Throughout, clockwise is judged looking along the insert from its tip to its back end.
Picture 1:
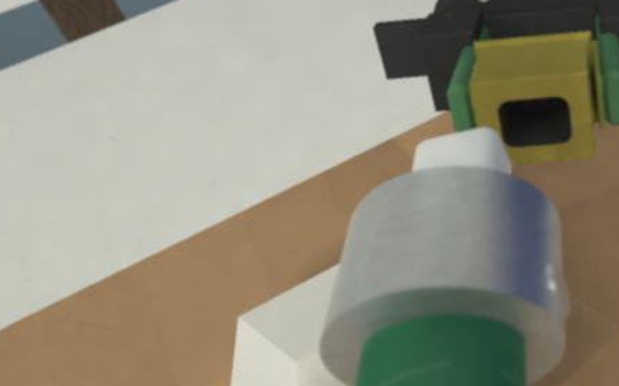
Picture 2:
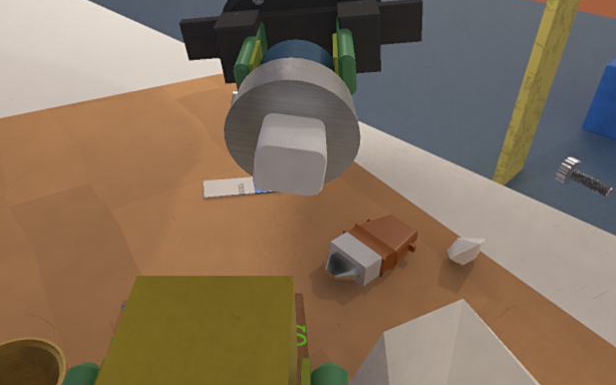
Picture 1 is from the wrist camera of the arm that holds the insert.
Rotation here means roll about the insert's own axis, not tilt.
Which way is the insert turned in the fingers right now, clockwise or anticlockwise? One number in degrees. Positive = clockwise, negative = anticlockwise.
+13

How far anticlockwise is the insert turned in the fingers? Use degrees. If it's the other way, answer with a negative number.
-13
